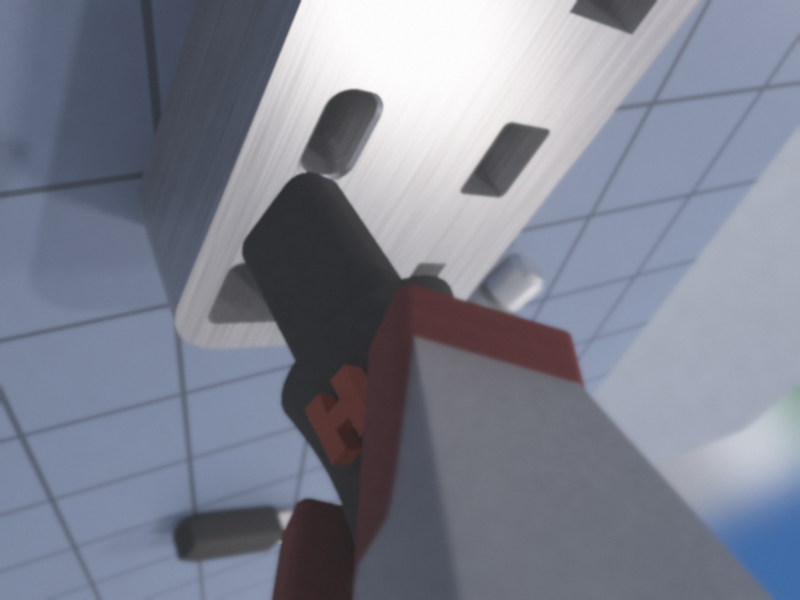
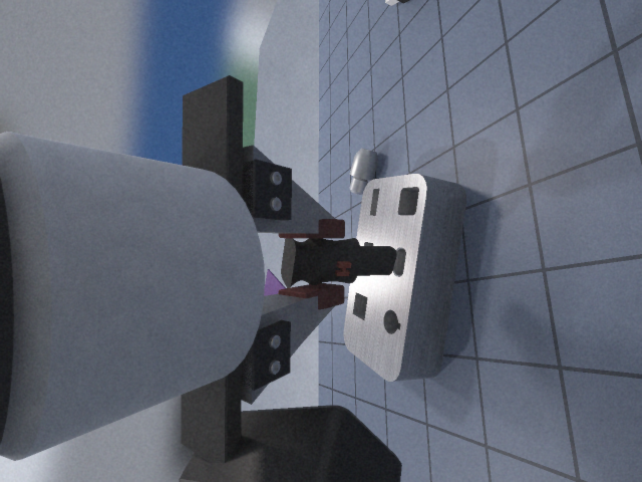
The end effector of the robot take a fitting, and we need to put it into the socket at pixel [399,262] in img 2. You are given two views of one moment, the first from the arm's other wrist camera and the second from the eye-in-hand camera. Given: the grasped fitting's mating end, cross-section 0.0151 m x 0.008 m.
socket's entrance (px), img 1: (340, 137)
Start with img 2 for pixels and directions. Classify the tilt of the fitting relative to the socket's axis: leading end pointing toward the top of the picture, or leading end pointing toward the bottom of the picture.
up
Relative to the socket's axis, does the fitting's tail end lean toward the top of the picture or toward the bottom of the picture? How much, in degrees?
5 deg down
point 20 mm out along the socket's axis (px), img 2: (370, 259)
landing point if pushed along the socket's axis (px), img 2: (416, 263)
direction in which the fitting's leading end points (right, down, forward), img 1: [-0.46, -0.70, 0.55]
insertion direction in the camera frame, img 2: [0.90, 0.11, 0.42]
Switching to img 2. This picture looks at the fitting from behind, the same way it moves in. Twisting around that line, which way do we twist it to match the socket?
Counterclockwise.
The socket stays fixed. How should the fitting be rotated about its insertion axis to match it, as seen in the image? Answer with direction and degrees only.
counterclockwise 16 degrees
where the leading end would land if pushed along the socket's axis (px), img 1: (249, 132)
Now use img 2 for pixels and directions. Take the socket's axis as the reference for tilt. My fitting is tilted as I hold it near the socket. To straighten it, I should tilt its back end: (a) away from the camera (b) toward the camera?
b
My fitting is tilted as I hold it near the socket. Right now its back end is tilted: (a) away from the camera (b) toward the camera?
a
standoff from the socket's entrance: 17.0 mm
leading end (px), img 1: (288, 219)
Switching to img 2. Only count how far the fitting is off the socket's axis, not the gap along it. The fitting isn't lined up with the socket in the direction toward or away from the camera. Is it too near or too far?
Too near
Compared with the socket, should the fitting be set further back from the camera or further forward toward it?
Further back
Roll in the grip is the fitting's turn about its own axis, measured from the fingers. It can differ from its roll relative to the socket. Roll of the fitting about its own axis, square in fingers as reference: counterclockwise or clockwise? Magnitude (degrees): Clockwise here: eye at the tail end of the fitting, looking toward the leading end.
21 deg clockwise
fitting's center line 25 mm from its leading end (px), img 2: (348, 261)
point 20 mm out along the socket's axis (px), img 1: (393, 233)
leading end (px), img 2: (390, 260)
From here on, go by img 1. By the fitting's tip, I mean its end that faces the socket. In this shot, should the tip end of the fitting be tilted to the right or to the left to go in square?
It should be tilted to the right.
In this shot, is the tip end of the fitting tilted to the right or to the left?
It's tilted to the left.
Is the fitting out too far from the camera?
No
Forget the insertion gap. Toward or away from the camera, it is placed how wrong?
Too much toward the camera
